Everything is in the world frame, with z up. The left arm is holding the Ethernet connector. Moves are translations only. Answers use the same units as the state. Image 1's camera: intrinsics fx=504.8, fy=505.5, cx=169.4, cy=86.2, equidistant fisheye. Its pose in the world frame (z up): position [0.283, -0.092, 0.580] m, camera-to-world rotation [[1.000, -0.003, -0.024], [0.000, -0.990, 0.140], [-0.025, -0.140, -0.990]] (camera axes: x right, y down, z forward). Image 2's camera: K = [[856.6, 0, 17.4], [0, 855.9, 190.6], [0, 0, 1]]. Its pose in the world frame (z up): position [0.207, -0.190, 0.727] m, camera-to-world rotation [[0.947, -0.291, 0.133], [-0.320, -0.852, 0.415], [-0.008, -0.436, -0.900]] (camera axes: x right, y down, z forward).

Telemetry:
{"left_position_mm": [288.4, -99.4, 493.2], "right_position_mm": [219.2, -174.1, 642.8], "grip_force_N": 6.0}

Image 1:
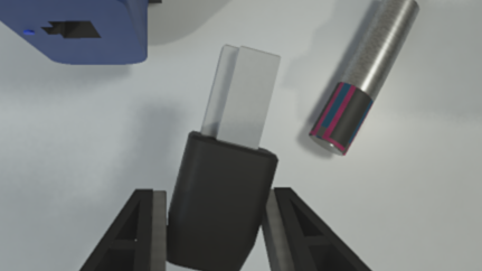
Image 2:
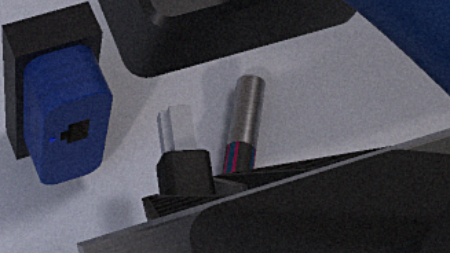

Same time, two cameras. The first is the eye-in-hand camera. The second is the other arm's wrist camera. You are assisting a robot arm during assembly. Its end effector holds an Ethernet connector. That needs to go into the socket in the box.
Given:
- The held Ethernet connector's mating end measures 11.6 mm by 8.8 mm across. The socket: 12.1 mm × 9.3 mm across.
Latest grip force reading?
6.0 N

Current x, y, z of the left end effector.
[288.4, -99.4, 493.2]

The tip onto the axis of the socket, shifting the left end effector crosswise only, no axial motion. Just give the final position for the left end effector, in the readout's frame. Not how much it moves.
[258.1, -99.4, 491.0]
